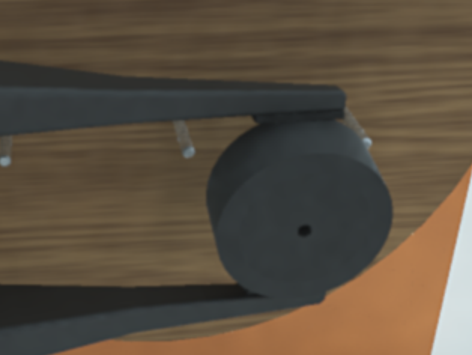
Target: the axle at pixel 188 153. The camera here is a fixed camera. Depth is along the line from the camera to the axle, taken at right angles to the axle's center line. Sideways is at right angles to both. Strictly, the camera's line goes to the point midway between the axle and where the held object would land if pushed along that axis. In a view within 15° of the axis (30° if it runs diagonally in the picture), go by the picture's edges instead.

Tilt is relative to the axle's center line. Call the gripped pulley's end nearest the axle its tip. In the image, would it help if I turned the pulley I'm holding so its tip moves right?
No

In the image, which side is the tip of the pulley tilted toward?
Right

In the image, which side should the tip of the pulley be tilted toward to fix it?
Left

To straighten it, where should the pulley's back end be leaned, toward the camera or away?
It should be leaned toward the camera.

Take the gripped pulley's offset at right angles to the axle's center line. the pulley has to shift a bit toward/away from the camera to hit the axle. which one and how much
toward, 21 mm

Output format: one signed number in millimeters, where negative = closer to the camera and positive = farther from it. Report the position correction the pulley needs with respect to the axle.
-21

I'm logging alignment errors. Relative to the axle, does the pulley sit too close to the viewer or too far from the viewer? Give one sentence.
It sits too far from the viewer.

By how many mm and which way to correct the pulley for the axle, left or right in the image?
22 mm left

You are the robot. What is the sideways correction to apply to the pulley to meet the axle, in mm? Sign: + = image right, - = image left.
-22 mm

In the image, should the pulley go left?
Yes
